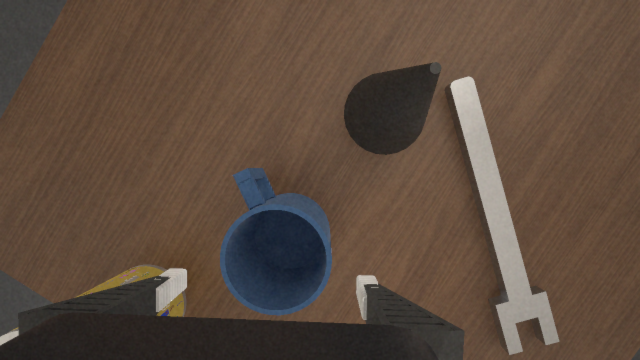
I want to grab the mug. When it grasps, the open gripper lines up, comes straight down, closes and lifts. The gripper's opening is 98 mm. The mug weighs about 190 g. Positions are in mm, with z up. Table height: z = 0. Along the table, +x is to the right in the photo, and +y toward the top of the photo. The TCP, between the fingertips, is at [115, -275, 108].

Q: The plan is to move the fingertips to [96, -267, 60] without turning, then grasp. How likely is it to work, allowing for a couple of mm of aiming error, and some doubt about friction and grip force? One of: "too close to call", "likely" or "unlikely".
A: unlikely

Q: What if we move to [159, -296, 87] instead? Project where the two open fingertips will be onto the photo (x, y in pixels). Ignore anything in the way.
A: [270, 297] and [420, 303]

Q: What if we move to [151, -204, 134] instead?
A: [233, 153] and [442, 159]
